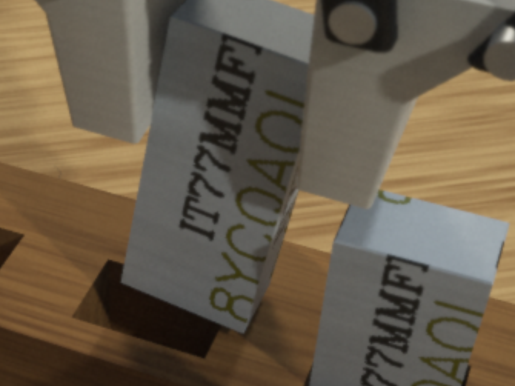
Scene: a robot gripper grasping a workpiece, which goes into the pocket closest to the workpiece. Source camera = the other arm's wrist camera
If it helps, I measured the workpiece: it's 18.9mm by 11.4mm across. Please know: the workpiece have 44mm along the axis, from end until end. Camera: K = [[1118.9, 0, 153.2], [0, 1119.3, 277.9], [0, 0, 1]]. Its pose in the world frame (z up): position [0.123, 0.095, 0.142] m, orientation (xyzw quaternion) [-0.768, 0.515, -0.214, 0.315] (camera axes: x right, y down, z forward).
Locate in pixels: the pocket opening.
(154, 306)

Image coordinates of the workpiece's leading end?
(195, 284)

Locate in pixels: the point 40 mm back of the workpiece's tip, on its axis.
(255, 47)

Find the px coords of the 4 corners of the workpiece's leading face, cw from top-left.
(152, 238), (269, 286), (242, 334), (120, 283)

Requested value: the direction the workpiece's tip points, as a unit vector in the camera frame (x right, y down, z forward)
[-0.15, 0.72, 0.68]

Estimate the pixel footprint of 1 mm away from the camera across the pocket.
5.0

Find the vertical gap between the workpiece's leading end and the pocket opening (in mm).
2.8 mm

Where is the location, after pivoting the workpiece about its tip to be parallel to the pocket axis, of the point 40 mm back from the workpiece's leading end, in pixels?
(206, 49)

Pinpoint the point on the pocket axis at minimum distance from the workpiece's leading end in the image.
(154, 293)

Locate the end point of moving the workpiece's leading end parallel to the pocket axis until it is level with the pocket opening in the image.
(195, 298)

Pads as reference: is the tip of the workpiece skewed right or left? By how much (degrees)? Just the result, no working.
left, 7°

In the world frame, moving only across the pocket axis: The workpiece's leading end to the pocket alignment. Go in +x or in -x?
-x

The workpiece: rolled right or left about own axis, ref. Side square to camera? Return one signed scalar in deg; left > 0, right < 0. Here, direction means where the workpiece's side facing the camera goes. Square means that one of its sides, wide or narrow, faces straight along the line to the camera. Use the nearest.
12

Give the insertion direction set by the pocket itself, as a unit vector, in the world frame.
[0.00, 0.00, -1.00]

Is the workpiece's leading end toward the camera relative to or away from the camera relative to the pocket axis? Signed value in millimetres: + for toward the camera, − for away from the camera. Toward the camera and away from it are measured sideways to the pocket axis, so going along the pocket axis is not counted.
-1.9

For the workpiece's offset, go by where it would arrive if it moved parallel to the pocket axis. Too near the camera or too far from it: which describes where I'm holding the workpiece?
Too far from it.

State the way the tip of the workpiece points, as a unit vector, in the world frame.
[-0.08, 0.13, -0.99]

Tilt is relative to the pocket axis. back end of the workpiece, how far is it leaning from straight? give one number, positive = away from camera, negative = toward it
+2°

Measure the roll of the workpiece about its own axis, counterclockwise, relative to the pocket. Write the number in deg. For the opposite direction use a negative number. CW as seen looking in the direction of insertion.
-1

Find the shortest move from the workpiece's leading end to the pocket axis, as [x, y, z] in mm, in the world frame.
[-3.9, 4.9, 0.0]
